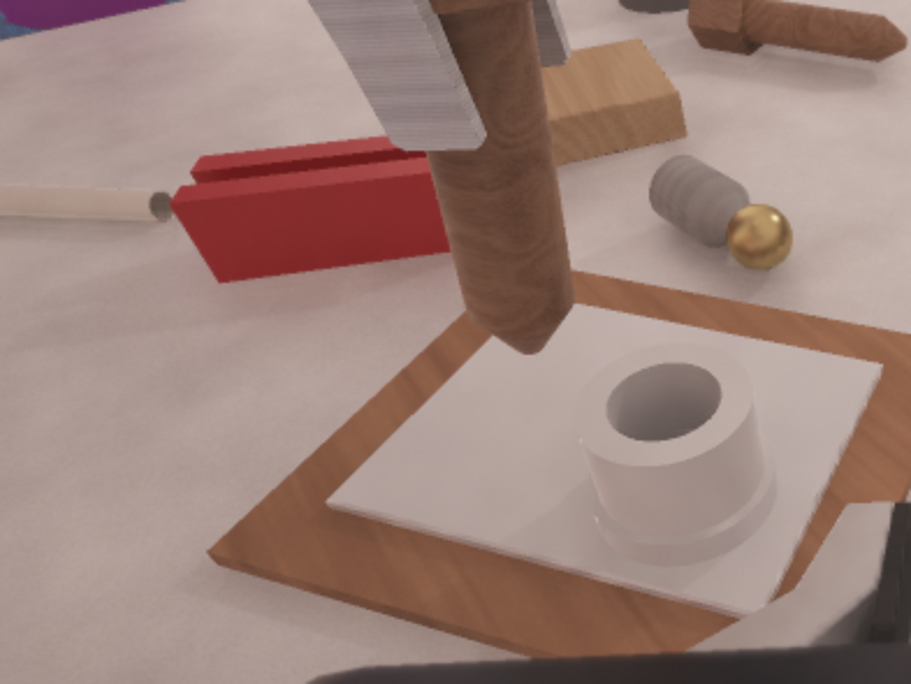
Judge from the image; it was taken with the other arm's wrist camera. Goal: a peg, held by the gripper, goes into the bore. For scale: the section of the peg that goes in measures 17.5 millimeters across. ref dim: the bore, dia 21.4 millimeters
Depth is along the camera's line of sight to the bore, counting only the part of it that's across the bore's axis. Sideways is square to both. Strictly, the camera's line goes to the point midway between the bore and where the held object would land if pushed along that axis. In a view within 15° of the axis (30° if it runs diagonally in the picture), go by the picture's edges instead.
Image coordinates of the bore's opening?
(664, 400)
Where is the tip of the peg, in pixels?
(530, 346)
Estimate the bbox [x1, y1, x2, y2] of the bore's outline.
[606, 362, 721, 441]
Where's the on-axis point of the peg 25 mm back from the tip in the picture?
(507, 230)
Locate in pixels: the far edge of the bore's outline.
(651, 366)
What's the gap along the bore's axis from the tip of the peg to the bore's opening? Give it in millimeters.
13 mm
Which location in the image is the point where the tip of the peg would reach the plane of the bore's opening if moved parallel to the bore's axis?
(549, 397)
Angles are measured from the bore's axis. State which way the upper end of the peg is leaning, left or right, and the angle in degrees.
Right, 7 degrees
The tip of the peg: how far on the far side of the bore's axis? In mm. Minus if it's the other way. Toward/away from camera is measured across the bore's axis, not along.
+10
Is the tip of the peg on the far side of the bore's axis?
yes
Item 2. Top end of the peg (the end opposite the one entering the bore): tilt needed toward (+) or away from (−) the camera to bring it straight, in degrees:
-4°
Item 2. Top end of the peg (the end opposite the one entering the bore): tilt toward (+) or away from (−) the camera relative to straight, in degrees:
4°
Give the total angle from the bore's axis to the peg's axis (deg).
8
